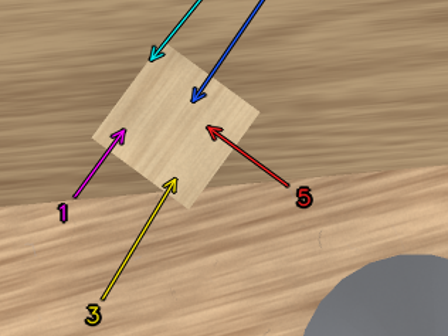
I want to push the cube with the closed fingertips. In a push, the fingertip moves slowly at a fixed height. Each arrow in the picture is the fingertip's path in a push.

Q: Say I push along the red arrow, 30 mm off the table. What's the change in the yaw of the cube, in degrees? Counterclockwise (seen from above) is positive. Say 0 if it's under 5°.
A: 21
